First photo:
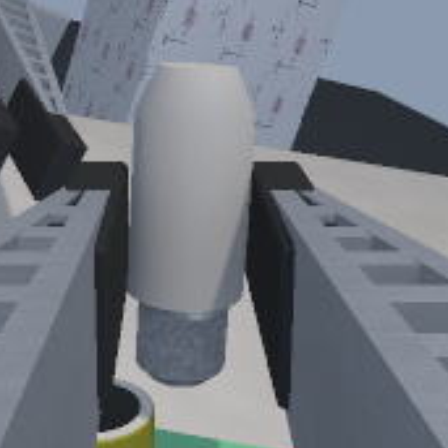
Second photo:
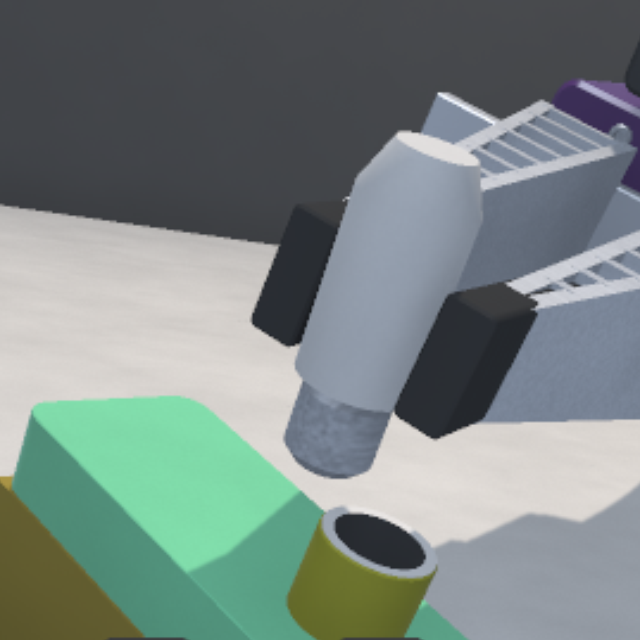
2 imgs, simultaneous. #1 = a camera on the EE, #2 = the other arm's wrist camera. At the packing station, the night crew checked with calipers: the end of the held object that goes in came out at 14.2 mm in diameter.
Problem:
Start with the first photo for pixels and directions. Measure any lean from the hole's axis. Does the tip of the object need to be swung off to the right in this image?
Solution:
Yes.
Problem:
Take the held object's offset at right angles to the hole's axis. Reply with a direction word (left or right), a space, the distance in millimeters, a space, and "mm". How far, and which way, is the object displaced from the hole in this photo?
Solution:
right 13 mm
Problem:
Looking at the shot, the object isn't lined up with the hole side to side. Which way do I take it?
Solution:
Left
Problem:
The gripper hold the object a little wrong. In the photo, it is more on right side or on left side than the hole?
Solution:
Right side
